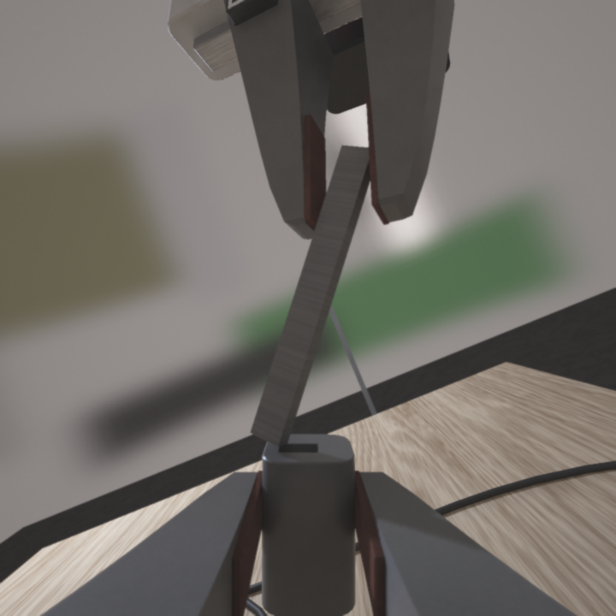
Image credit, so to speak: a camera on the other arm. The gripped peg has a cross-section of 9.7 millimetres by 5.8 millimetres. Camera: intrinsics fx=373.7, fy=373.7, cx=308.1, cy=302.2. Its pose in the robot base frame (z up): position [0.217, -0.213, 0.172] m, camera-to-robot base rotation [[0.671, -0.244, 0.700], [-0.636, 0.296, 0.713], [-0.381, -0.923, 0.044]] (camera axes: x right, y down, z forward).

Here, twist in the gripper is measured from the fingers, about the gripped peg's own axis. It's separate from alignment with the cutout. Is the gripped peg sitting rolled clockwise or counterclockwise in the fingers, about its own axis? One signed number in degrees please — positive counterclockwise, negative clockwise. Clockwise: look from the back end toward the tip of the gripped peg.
+1
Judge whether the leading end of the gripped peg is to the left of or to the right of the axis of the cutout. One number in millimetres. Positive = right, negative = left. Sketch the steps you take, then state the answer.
Tip at (268, 437), cutout at (298, 447)
Gap along the axis ≈ 1.9 mm
Pushed straight in, it lands at (268, 444)
Its miss has a component of 29.6 px left
Scale that way ≈ 3.51 px/mm
Offset = 29.6 / 3.51 = 8.4 mm
=> -8.4
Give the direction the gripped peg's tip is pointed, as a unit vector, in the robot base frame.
[-0.46, 0.45, -0.77]
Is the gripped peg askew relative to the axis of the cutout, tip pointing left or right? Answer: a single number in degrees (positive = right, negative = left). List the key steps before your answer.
Tip at (268, 437)
50 mm back along its center line: (321, 273)
If it were straight, that would be at (269, 266)
The difference has a component of 51.1 px right
At about 3.4 px/mm, that's 51.1 / 3.4 = 15.0 mm
Its back end leans asin(15.0 / 50) = 17° that way, so its tip points left
=> -17
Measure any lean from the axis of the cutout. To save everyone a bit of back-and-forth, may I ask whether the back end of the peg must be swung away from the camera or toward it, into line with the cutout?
Away
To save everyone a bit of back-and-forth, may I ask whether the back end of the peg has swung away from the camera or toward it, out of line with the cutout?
Toward
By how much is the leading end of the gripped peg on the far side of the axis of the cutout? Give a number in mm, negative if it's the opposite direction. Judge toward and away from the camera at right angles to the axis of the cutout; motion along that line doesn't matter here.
+3.4
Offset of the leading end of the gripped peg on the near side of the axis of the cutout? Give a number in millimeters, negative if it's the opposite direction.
-3.4
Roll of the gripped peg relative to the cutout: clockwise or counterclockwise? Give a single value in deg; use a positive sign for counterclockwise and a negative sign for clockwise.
-25
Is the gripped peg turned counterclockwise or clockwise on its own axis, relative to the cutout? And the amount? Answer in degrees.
25° clockwise
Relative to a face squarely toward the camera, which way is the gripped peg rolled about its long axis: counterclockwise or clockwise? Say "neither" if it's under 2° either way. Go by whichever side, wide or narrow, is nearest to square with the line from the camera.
Clockwise
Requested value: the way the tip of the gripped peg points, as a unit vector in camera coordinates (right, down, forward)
[-0.30, 0.95, -0.03]
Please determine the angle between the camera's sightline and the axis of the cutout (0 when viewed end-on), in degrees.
71
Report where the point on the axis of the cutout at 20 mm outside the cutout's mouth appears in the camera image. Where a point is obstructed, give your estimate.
(298, 376)
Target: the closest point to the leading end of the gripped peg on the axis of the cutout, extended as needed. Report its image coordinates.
(298, 441)
